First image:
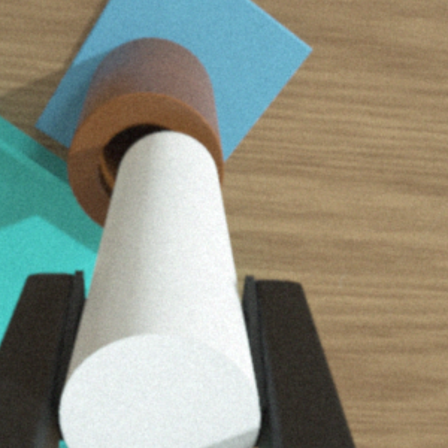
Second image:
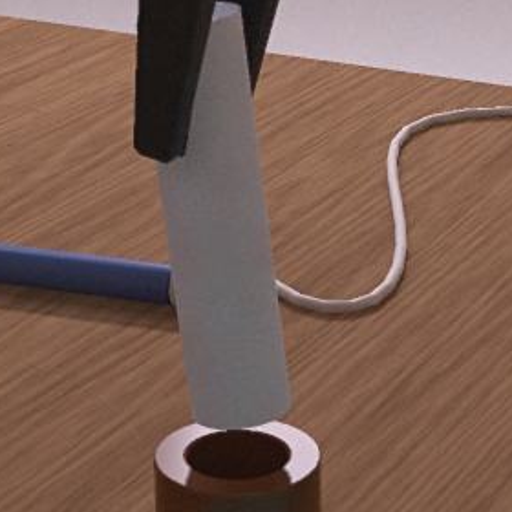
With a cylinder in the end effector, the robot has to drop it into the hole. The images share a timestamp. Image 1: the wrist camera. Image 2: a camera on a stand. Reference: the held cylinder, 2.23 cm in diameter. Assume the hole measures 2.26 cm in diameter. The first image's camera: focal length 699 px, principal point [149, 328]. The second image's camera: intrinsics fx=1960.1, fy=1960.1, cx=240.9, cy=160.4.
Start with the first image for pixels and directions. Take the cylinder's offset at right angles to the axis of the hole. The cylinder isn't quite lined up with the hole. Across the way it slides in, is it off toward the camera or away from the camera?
toward
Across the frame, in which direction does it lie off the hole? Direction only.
right
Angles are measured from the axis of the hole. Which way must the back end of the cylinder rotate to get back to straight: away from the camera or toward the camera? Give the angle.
Away from the camera, 7°
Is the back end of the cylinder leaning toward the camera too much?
Yes
